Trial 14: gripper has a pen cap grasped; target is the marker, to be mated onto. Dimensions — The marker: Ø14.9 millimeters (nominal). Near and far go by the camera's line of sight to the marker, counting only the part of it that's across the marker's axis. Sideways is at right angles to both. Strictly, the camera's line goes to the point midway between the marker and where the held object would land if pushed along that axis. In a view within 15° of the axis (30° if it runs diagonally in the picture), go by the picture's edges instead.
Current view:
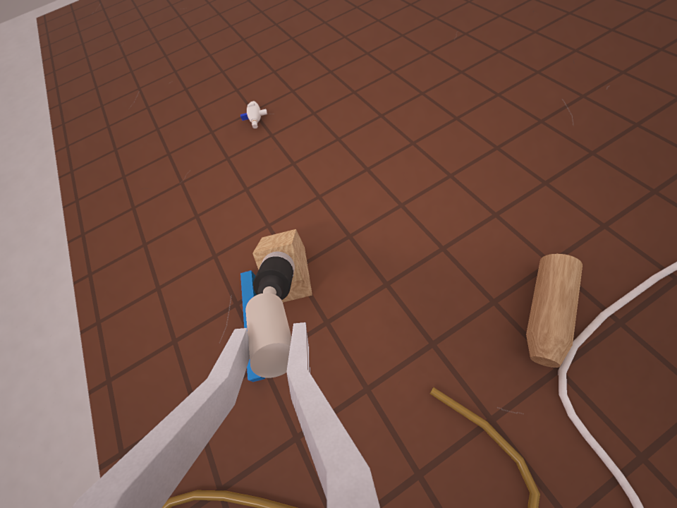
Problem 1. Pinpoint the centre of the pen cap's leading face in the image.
[264, 308]
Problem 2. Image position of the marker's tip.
[268, 296]
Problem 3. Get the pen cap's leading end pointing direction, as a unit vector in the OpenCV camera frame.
[-0.30, -0.44, 0.85]
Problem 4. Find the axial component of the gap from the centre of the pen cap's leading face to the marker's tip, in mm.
12.3 mm
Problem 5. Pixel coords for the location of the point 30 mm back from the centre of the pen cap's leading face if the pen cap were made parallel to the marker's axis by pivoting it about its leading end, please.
[253, 343]
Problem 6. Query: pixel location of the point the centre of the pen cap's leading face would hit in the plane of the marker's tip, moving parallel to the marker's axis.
[268, 297]
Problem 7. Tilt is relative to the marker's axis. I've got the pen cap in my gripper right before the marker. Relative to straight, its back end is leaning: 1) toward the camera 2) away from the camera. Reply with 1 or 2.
2
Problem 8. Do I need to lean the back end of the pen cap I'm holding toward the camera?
Yes.
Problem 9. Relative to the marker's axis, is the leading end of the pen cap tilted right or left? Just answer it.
Left
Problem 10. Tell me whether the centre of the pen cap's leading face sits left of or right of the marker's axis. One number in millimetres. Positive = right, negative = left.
0.2
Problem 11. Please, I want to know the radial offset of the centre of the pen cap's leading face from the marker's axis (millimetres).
0.2 mm
